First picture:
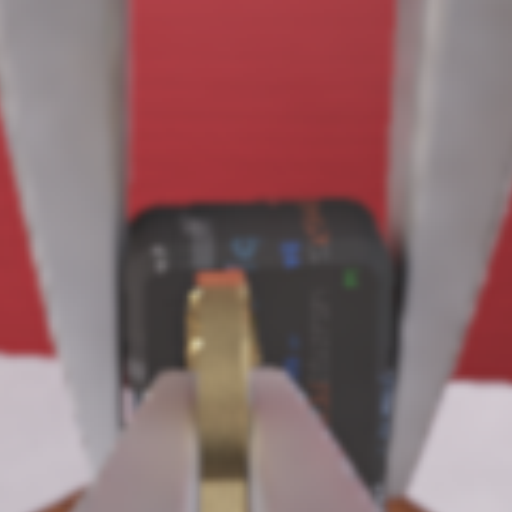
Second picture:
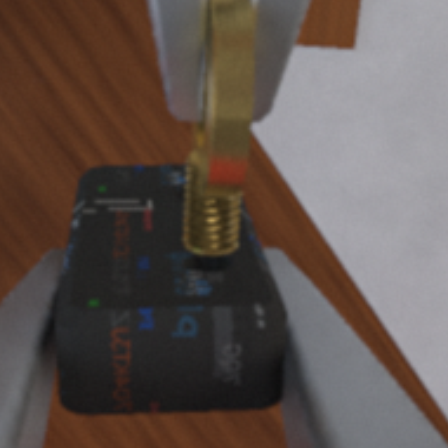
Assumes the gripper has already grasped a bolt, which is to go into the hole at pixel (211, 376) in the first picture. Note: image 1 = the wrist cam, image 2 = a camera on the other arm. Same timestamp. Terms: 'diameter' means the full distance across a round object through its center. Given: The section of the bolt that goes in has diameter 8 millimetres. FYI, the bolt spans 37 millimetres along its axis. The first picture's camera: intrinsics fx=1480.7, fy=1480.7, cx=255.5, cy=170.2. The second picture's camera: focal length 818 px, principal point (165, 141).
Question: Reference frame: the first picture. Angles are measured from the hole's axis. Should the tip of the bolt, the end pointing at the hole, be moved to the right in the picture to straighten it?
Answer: No

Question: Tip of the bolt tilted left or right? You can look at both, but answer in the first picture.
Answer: Right

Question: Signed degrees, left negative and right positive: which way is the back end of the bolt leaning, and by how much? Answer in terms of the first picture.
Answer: -2°

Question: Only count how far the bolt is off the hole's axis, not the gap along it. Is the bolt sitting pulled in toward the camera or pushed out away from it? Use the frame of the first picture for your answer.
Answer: Pulled in toward the camera, 14.4 mm.

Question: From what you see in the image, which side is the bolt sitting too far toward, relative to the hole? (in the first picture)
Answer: The right

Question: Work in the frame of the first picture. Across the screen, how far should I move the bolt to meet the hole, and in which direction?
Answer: 2.0 mm to the left

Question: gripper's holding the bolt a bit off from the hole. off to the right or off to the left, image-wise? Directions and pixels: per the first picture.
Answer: to the right
